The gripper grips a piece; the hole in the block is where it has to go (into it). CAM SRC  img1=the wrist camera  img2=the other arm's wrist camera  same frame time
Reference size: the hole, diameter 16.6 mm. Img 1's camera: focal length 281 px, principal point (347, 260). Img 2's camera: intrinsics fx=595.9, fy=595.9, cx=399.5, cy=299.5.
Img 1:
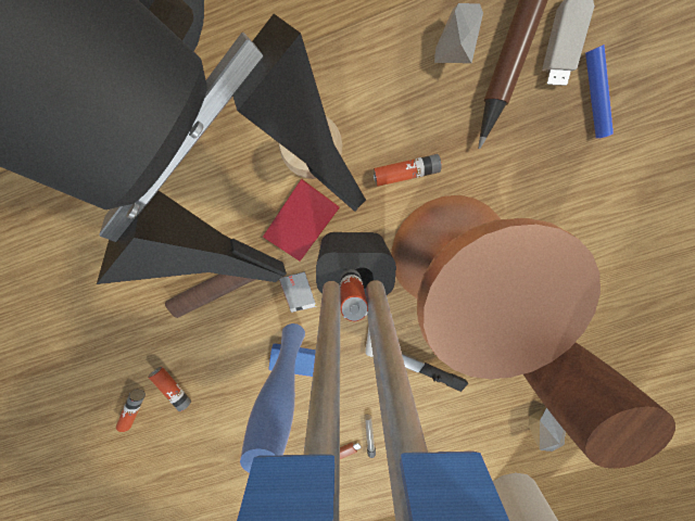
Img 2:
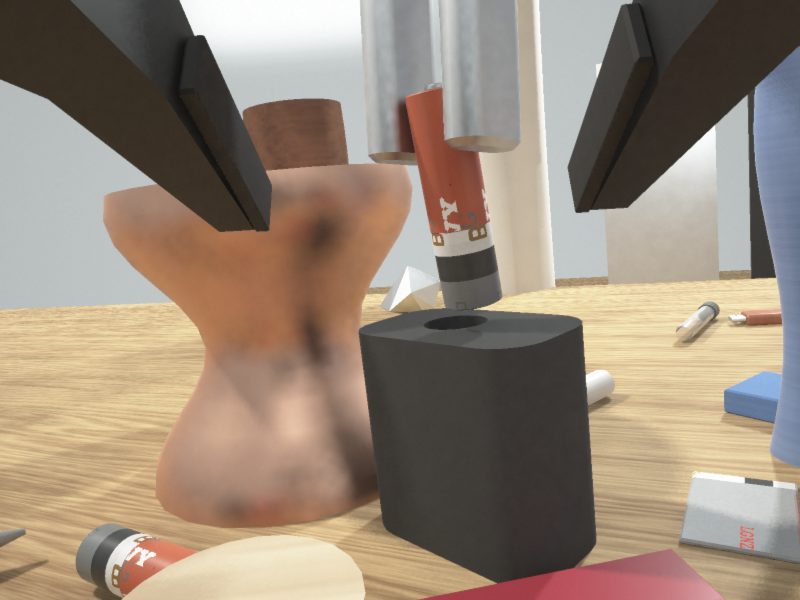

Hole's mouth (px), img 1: (362, 278)
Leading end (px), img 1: (350, 279)
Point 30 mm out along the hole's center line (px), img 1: (365, 298)
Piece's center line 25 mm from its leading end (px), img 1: (352, 292)
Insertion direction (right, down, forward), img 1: [-0.02, -0.35, 0.94]
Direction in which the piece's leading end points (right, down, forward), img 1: [-0.03, -0.24, 0.97]
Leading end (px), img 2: (473, 302)
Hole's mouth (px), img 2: (455, 322)
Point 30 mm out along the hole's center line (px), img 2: (443, 205)
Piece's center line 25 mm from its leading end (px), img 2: (455, 200)
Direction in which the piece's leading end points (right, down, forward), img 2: [0.20, 0.95, 0.24]
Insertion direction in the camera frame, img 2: [0.11, 0.98, 0.16]
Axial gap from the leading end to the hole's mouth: 6.0 mm
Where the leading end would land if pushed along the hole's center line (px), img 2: (476, 326)
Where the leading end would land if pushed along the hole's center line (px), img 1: (350, 275)

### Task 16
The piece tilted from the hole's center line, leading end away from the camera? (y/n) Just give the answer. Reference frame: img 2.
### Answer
Yes

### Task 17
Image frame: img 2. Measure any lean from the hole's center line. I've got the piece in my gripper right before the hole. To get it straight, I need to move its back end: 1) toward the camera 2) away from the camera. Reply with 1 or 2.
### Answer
2

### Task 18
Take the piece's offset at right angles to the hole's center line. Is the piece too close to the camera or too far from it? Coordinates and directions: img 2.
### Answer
Too close

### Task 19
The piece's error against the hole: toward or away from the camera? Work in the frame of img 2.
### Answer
Toward

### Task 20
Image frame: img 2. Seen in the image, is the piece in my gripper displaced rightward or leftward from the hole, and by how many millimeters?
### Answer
Rightward, 5.0 mm

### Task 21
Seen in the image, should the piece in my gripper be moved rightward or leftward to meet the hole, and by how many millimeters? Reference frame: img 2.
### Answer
Leftward, 5.0 mm

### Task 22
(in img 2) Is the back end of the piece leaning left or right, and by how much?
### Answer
Left, 5°
